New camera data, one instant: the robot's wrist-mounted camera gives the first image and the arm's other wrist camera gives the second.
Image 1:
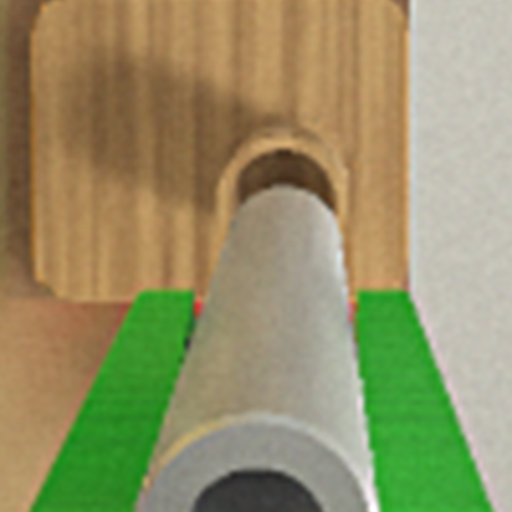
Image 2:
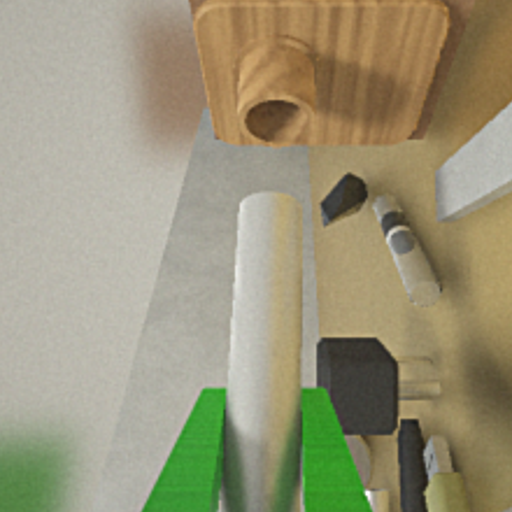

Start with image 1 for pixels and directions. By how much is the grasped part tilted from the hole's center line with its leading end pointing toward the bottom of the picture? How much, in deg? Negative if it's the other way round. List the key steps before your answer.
Leading end at (283, 243)
50 mm back along its center line: (273, 351)
If it were straight, that would be at (265, 348)
The difference has a component of 3.0 px toward the bottom of the picture
At about 10.0 px/mm, that's 3.0 / 10.0 = 0.3 mm
Its back end leans asin(0.3 / 50) = 0° that way
Answer: 0
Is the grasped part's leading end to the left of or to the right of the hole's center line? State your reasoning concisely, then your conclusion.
Leading end at (283, 243), hole at (282, 202)
Gap along the axis ≈ 29.4 mm
Pushed straight in, it lands at (289, 206)
Its miss has a component of 6.8 px to the right
Scale that way ≈ 5.89 px/mm
Offset = 6.8 / 5.89 = 1.2 mm
Answer: Right
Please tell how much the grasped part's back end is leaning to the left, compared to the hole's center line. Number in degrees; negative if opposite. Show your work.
Leading end at (283, 243)
50 mm back along its center line: (273, 351)
If it were straight, that would be at (265, 348)
The difference has a component of 8.2 px to the right
At about 10.03 px/mm, that's 8.2 / 10.03 = 0.8 mm
Its back end leans asin(0.8 / 50) = 1° that way, so its leading end points to the left
Answer: -1
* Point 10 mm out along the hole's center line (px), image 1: (280, 212)
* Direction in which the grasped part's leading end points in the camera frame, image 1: [-0.02, -0.01, 1.00]
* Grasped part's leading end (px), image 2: (271, 209)
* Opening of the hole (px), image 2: (276, 122)
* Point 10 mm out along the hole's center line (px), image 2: (276, 150)
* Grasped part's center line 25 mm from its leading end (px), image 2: (267, 299)
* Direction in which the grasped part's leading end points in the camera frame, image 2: [0.02, -0.90, 0.44]
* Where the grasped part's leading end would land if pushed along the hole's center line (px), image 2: (272, 120)
